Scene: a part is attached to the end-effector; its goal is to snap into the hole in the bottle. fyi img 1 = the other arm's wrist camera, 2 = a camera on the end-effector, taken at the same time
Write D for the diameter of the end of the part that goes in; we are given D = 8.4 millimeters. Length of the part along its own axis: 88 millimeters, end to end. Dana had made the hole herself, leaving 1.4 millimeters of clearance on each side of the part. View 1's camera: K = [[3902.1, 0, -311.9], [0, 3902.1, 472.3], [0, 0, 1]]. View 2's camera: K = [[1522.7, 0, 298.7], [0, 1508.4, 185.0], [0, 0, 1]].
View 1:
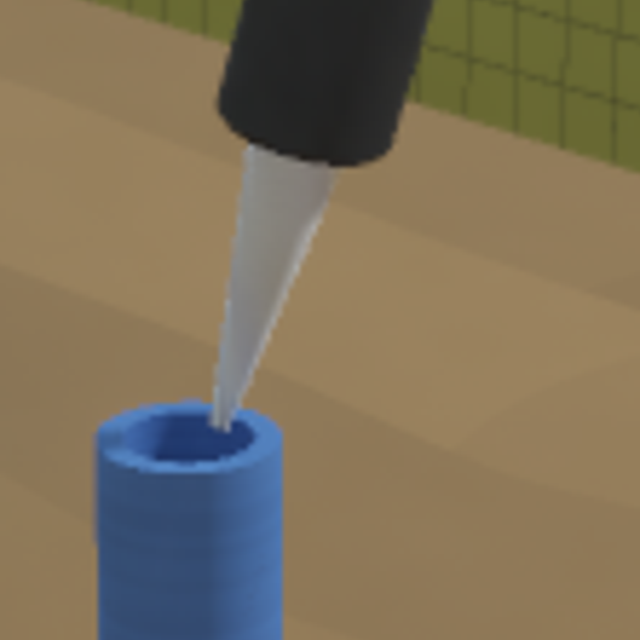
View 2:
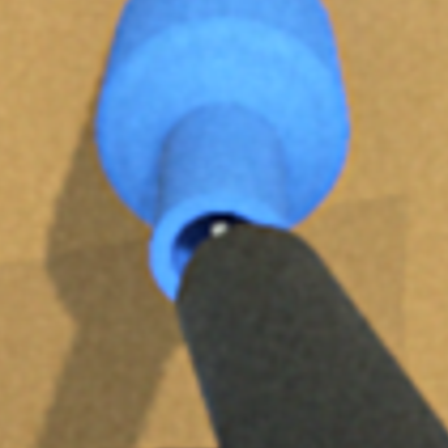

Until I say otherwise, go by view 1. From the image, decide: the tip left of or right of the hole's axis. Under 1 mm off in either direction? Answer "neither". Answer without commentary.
Right

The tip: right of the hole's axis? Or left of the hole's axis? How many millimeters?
3 mm right

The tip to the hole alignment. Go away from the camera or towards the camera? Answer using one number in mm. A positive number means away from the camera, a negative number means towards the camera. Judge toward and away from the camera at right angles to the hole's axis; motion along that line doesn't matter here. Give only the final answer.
-2

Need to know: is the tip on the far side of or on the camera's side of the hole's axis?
Far side

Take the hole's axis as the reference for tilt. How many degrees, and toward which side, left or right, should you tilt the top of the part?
14.9 degrees, left

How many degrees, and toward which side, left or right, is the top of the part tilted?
14.9 degrees, right

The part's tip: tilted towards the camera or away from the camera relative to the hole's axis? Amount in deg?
0.0 degrees
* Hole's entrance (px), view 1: (188, 436)
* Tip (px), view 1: (219, 425)
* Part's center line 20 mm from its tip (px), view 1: (280, 207)
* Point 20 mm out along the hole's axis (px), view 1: (185, 211)
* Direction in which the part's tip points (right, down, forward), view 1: [-0.19, 0.89, 0.41]
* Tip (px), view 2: (220, 232)
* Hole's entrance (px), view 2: (221, 255)
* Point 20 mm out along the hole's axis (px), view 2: (219, 346)
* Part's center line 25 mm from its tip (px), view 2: (250, 292)
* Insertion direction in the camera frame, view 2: [-0.04, -0.42, 0.91]
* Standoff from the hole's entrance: 0 mm
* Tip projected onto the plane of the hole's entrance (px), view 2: (220, 231)
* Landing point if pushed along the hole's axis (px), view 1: (219, 429)

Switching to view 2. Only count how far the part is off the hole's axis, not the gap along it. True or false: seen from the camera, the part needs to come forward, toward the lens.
False
